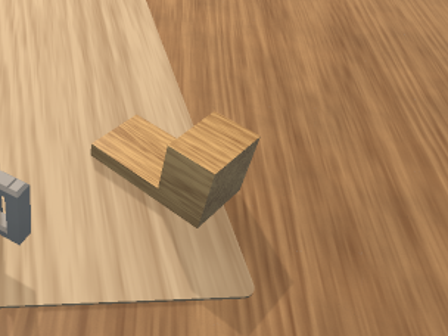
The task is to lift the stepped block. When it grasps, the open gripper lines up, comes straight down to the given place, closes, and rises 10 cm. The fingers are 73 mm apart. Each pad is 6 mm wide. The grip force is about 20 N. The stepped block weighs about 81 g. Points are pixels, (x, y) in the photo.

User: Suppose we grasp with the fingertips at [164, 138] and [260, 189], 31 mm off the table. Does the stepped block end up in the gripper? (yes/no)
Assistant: yes
